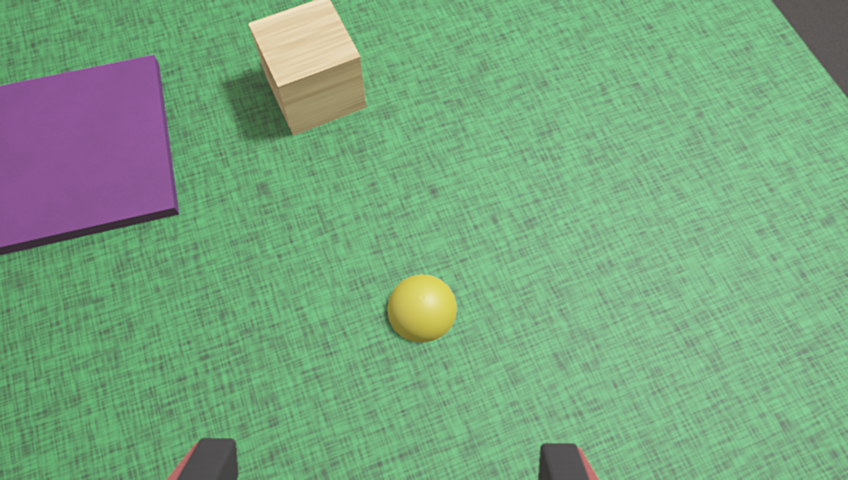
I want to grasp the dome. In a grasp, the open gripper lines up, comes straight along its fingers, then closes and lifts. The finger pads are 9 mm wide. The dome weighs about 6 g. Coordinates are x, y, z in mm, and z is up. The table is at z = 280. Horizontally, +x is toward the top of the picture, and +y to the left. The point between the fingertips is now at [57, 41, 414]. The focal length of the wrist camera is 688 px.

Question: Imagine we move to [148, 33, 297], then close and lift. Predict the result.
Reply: It slips out of the fingers as they lift.

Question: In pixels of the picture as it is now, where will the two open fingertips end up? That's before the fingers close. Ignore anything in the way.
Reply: [337, 287] and [503, 290]

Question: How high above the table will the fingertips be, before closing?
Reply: 17 mm
